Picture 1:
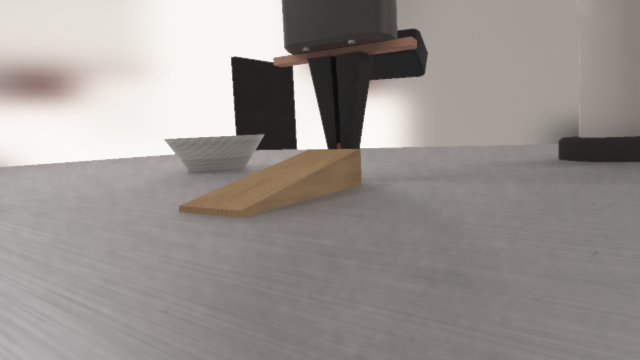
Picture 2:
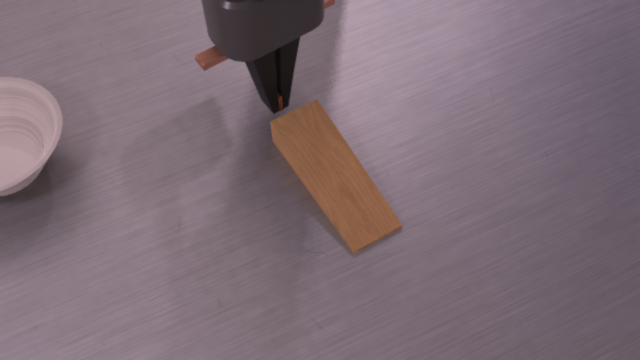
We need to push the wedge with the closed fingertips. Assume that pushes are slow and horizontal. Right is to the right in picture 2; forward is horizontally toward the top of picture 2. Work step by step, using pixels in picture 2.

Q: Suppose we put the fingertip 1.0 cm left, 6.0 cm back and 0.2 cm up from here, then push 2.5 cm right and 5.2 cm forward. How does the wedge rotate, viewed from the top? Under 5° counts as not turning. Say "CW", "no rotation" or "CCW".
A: Center of mass: (324, 161)
Path: (258, 167) to (294, 110)
Looking along the push, its line passes 3.9 cm left of the center of mass.
Pushing on the left turns it clockwise.
Answer: CW
